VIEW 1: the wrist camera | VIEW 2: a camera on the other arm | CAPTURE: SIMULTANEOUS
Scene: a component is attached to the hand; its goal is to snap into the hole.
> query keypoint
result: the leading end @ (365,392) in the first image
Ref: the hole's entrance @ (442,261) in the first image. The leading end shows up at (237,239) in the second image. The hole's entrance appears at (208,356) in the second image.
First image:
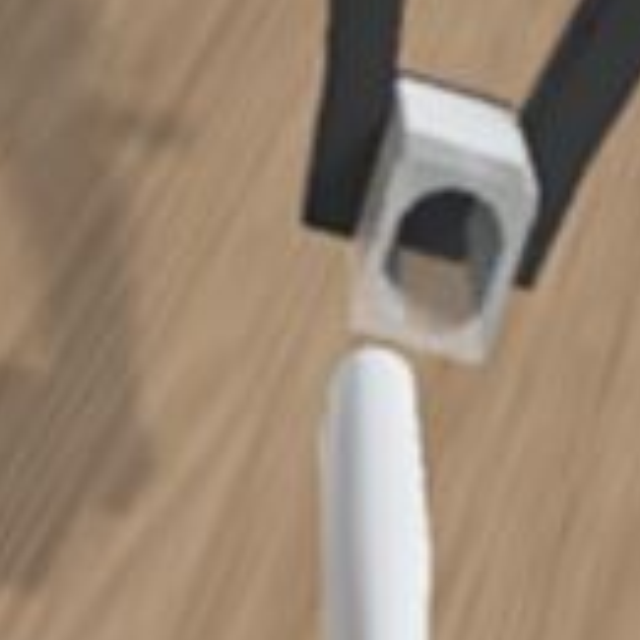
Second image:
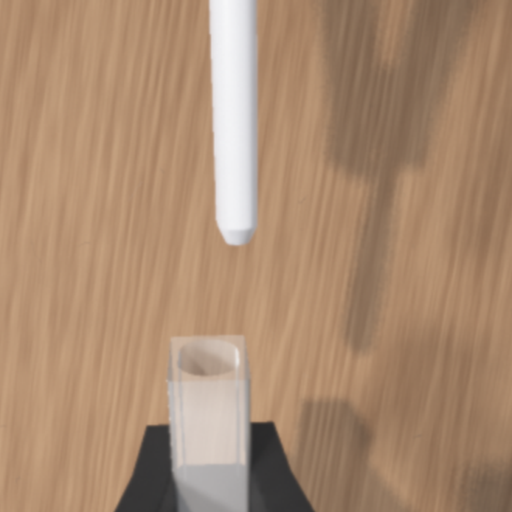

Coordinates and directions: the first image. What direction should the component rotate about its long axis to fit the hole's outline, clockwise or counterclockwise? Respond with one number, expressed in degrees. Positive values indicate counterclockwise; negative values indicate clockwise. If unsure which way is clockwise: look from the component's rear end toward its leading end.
-2
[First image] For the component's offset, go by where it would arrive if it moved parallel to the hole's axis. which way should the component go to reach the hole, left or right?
right
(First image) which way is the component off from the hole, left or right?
left
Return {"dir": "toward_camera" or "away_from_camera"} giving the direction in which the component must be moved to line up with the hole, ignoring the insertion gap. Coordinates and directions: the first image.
{"dir": "toward_camera"}
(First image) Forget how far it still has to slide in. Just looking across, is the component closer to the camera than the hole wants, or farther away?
farther away
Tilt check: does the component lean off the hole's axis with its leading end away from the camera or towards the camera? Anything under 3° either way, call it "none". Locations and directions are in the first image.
none
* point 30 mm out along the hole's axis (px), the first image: (454,354)
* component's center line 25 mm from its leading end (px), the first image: (370,488)
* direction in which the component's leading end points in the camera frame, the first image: [-0.05, -0.43, 0.90]
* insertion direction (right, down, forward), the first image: [-0.04, -0.43, 0.90]
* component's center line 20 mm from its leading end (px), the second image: (235,143)
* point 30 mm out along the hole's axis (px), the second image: (204,221)
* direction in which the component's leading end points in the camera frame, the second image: [0.04, 0.89, 0.45]
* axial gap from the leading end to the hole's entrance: 23.5 mm
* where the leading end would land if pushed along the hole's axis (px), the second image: (237,338)
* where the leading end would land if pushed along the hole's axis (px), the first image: (363,317)
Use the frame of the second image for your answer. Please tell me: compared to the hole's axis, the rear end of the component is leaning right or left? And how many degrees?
1° left
